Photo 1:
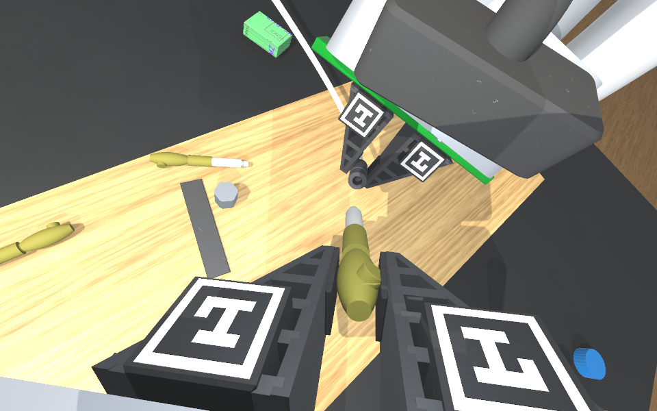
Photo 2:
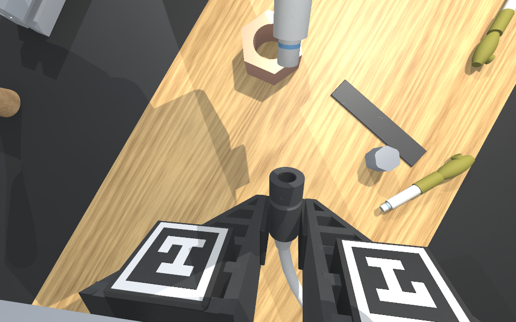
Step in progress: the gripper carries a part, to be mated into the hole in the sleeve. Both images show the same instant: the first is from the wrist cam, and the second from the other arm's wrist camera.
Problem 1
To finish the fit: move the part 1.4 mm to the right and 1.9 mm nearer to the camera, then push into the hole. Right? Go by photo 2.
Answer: No. Tilt the part's tail end 2° to the left and 11° further from the camera, pivoting on its tip. Then make that move, and push it straight in.
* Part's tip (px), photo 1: (353, 211)
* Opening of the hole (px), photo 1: (357, 180)
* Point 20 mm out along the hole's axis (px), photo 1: (354, 196)
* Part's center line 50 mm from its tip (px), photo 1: (356, 264)
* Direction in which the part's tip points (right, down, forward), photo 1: [0.05, -0.28, 0.96]
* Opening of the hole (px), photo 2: (287, 176)
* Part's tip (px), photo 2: (287, 63)
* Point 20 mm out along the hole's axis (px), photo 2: (291, 109)
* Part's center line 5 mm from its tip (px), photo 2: (289, 39)
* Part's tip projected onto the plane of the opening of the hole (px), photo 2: (282, 172)
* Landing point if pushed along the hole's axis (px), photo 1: (357, 185)

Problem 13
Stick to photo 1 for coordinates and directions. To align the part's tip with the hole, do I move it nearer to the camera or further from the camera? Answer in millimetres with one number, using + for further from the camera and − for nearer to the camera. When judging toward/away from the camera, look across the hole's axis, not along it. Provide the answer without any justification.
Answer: -2.4
